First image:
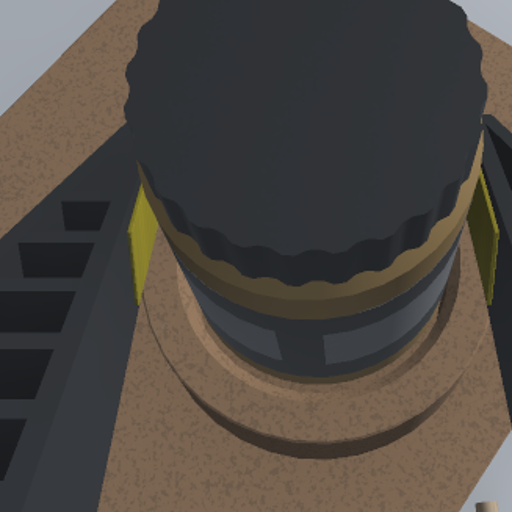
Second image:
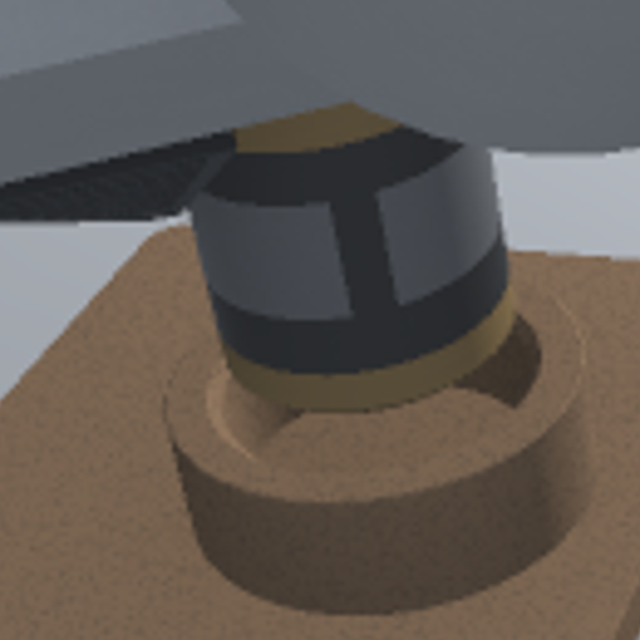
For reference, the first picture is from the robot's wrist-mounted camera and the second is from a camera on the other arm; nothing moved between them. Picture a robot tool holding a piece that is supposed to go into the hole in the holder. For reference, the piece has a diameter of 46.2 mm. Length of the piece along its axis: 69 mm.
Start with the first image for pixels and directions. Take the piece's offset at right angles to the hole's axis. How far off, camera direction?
3 mm too close to the camera.
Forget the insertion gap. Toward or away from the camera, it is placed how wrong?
Too much toward the camera
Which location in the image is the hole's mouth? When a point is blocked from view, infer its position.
(318, 256)
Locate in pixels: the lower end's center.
(319, 257)
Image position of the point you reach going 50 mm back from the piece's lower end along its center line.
(310, 144)
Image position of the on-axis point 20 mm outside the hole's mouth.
(317, 220)
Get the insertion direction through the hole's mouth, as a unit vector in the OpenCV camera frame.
[0.02, 0.46, 0.89]
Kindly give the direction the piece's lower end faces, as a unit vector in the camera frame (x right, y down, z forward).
[0.03, 0.46, 0.89]
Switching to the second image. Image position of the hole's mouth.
(372, 371)
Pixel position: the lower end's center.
(370, 335)
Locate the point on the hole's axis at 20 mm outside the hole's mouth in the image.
(353, 265)
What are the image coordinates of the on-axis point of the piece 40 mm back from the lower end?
(325, 109)
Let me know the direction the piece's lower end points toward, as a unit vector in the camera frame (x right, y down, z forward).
[0.15, 0.87, 0.46]
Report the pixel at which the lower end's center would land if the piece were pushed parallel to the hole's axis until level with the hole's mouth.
(379, 380)
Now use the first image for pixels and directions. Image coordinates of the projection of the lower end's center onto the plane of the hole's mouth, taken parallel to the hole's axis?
(319, 271)
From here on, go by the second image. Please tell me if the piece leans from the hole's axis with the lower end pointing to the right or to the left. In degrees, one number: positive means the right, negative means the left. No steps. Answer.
0.9
